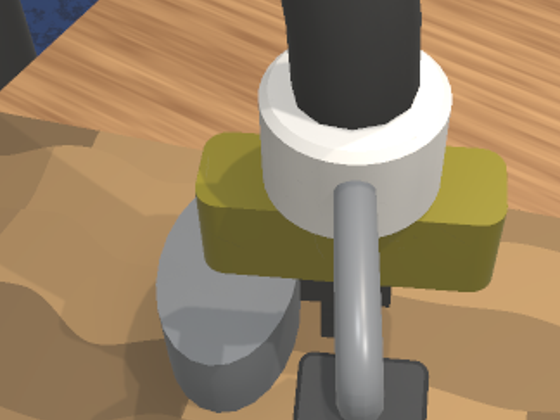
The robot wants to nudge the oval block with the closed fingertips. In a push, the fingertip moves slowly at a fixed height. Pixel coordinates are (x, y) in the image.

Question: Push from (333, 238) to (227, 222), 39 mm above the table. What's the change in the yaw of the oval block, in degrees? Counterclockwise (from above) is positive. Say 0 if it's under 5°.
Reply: 38
